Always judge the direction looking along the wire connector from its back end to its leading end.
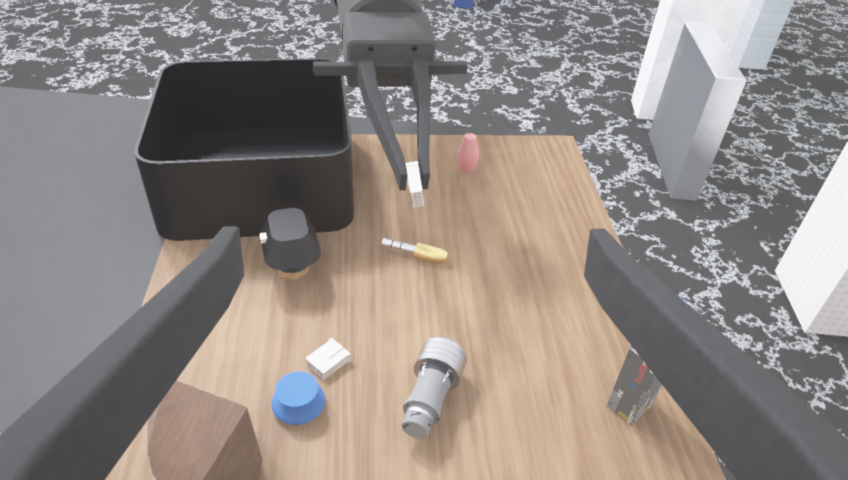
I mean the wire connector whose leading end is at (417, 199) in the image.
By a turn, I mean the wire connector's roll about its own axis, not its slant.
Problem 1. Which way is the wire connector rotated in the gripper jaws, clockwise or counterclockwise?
Clockwise

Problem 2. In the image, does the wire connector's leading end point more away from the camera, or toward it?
Toward

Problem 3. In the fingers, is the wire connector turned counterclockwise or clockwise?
Clockwise
